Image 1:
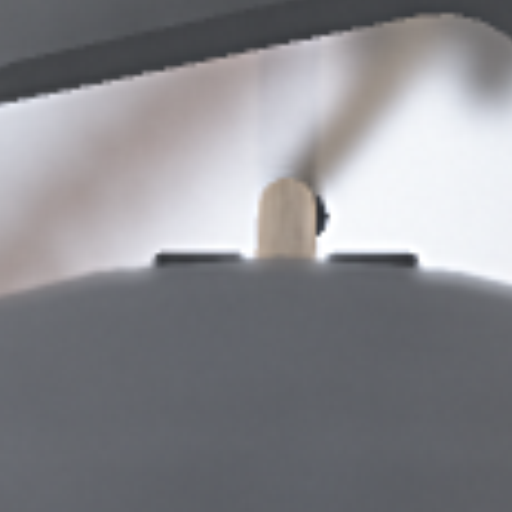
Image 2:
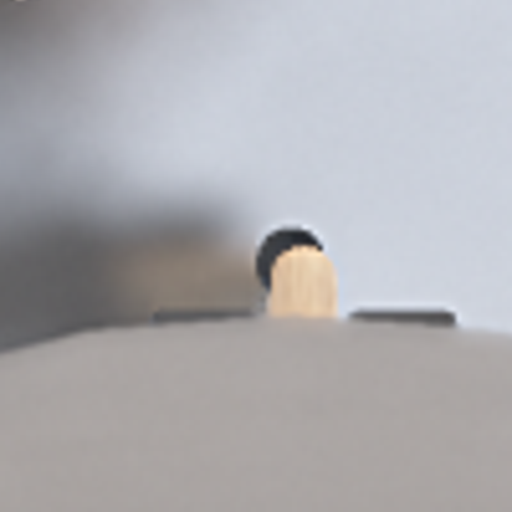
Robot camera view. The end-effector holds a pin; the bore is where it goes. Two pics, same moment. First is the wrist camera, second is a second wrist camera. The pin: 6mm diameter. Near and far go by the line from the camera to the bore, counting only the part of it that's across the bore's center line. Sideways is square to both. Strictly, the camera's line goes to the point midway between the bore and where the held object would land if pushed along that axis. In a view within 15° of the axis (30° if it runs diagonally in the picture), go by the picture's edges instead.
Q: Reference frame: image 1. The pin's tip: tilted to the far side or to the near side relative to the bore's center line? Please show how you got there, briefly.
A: Tip at (286, 205)
10 mm back along its center line: (286, 235)
If it were straight, that would be at (262, 249)
The difference has a component of 21.8 px to the near side
At about 8.7 px/mm, that's 21.8 / 8.7 = 2.5 mm
Its rear end leans asin(2.5 / 10) = 14° that way, so its tip points to the far side
Answer: Far side

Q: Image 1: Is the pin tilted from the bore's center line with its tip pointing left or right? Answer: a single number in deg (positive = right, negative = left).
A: -8
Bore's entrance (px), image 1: (298, 214)
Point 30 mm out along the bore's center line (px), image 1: (218, 362)
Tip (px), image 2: (304, 278)
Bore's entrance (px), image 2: (290, 262)
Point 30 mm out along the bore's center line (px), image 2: (382, 314)
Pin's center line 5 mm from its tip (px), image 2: (303, 295)
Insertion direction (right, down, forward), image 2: [-0.24, -0.13, 0.96]
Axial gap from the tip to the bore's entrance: 1.0 mm
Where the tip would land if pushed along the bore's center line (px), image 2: (301, 276)
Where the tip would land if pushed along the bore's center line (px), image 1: (288, 201)

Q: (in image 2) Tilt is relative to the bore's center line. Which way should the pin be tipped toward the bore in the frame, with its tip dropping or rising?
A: dropping

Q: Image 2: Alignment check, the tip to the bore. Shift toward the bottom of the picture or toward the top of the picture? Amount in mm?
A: Up, 0.7 mm
